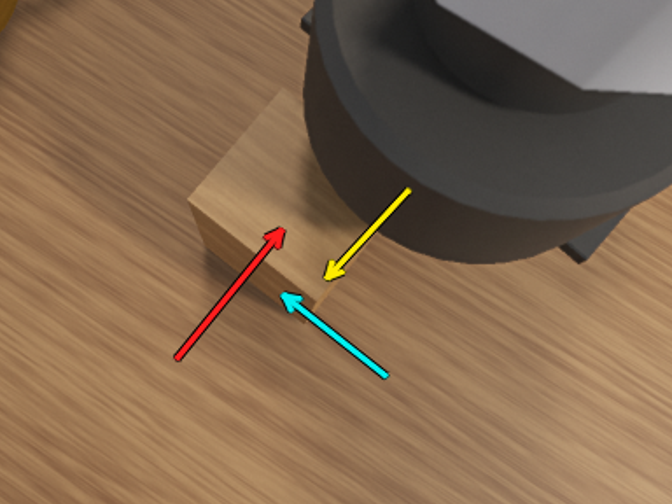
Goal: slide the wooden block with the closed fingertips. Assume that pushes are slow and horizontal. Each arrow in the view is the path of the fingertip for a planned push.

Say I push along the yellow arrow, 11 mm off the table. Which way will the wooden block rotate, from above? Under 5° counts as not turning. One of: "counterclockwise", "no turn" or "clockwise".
clockwise
